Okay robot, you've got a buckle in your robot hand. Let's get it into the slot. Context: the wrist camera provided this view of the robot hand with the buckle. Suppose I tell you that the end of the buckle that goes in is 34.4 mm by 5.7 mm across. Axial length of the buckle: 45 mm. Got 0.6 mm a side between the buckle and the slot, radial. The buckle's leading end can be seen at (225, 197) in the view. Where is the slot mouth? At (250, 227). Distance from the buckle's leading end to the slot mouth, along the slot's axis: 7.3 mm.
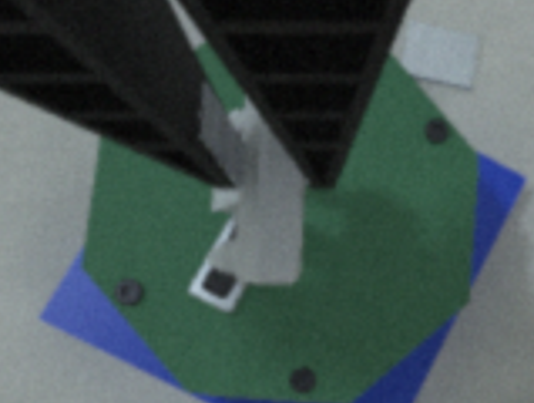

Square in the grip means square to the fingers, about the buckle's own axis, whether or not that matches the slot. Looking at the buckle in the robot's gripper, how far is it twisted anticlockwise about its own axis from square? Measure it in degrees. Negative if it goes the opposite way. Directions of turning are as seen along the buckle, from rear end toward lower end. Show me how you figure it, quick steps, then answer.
Across its lower end, its midline runs from (220, 266) to (229, 128)
Square in the fingers, that would run from (225, 266) to (225, 128)
So it's rolled about 4° clockwise
Answer: -4
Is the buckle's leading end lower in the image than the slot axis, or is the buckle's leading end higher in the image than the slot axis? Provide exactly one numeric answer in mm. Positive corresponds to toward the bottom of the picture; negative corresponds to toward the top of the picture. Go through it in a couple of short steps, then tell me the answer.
Lower end at (225, 197), slot at (250, 227)
Gap along the axis ≈ 7.3 mm
Pushed straight in, it lands at (229, 205)
Its miss has a component of 21.6 px toward the top of the picture
Scale that way ≈ 4.19 px/mm
Offset = 21.6 / 4.19 = 5.2 mm
Answer: -5.2
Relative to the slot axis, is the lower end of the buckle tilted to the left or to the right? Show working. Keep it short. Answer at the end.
Lower end at (225, 197)
30 mm back along its center line: (261, 184)
If it were straight, that would be at (205, 157)
The difference has a component of 55.2 px to the right
At about 5.38 px/mm, that's 55.2 / 5.38 = 10.3 mm
Its rear end leans asin(10.3 / 30) = 20° that way, so its lower end points to the left
Answer: Left
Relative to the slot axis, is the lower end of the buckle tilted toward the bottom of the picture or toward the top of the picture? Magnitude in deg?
8° up
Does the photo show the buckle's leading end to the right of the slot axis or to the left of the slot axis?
Left
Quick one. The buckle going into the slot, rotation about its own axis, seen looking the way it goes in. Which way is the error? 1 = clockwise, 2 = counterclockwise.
2
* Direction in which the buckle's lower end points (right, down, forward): [-0.49, 0.00, 0.87]
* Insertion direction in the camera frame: [-0.16, 0.15, 0.98]
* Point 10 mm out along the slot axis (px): (246, 217)
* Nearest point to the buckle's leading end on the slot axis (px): (247, 220)
